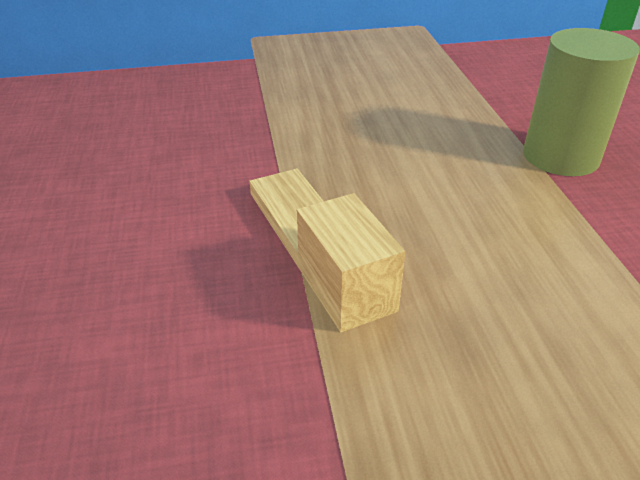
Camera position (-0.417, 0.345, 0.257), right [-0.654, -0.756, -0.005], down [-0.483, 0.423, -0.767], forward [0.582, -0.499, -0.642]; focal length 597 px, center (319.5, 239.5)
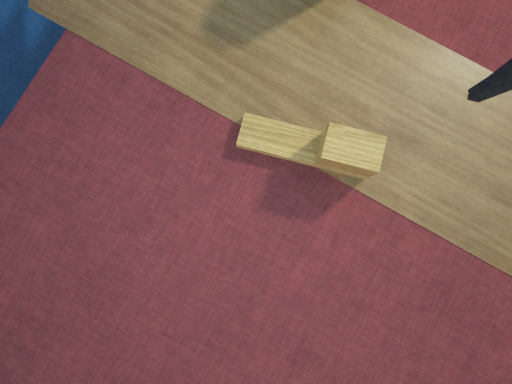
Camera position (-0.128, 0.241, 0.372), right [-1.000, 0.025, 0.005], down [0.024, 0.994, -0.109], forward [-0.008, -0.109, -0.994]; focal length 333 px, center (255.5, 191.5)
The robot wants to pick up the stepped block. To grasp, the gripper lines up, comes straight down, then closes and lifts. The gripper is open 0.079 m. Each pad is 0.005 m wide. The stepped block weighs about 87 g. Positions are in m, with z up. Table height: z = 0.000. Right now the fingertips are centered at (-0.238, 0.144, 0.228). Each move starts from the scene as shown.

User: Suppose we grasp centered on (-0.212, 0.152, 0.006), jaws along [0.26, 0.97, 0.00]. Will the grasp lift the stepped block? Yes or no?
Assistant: Yes

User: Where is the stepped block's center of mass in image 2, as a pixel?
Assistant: (328, 148)

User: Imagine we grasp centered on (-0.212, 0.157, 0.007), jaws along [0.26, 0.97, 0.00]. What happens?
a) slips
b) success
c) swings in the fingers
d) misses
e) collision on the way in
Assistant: b

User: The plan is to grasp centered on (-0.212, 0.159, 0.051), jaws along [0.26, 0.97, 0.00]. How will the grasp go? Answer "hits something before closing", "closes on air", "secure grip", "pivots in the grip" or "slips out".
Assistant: closes on air

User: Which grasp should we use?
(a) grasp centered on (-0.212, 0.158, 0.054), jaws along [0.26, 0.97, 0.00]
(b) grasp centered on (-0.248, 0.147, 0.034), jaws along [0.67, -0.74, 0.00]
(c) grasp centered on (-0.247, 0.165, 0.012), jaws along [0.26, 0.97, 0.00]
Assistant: (c)

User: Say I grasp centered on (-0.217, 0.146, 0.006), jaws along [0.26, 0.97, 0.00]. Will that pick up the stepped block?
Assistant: Yes

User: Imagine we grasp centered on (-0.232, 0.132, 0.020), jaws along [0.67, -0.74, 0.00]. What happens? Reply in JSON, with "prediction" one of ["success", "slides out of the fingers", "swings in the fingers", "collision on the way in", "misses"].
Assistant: {"prediction": "collision on the way in"}
